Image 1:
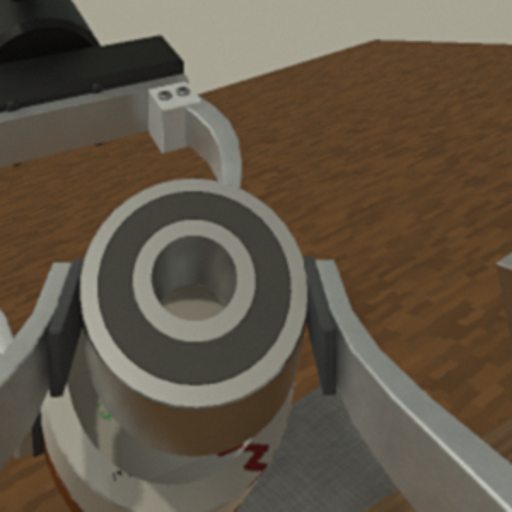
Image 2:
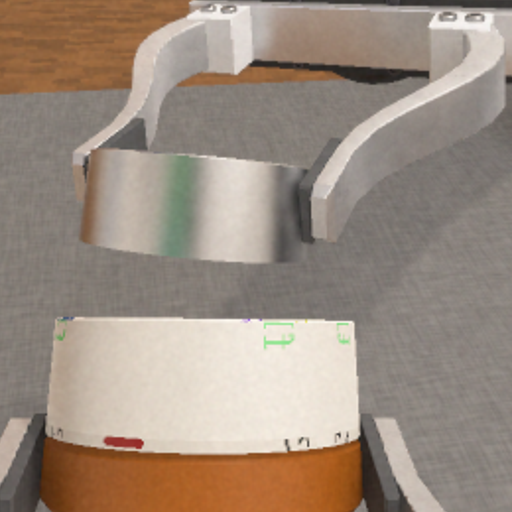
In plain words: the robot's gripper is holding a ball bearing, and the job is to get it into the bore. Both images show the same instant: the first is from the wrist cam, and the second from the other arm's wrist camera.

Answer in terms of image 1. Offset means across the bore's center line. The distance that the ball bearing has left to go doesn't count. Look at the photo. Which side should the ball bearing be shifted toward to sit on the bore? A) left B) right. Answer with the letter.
A
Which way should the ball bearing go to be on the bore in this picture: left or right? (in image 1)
left
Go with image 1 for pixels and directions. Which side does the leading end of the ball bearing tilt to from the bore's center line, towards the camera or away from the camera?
Towards
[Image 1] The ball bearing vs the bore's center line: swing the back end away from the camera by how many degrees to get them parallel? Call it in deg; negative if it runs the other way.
-4
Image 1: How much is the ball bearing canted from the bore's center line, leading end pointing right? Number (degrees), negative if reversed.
9
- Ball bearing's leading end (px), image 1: (193, 324)
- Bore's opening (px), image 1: (170, 348)
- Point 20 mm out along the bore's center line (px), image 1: (182, 309)
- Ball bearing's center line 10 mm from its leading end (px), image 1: (193, 297)
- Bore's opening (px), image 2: (205, 319)
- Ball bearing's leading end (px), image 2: (192, 248)
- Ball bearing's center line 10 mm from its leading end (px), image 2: (197, 196)
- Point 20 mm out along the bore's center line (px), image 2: (207, 212)
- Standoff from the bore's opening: 13.2 mm
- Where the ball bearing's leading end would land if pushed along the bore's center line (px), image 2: (190, 319)
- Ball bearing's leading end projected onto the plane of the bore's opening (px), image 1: (184, 349)
